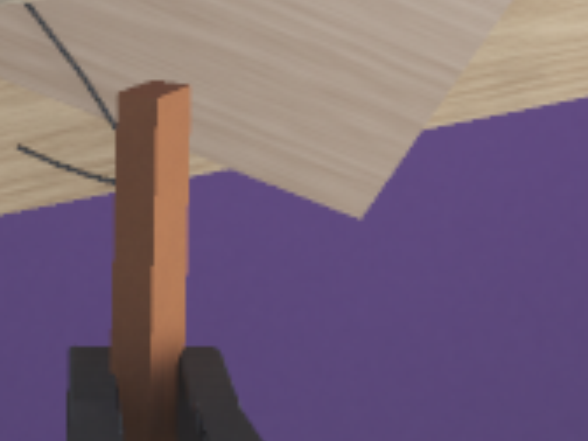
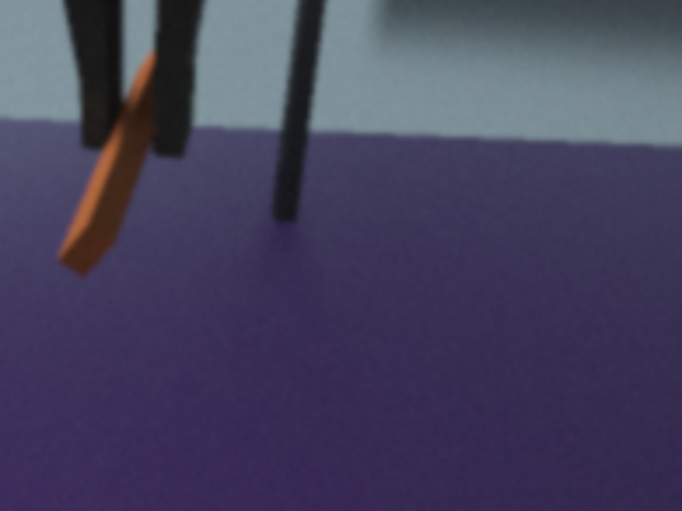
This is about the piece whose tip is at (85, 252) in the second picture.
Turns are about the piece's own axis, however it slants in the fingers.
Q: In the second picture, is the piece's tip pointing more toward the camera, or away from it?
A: toward

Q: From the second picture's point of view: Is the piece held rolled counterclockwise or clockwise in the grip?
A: clockwise
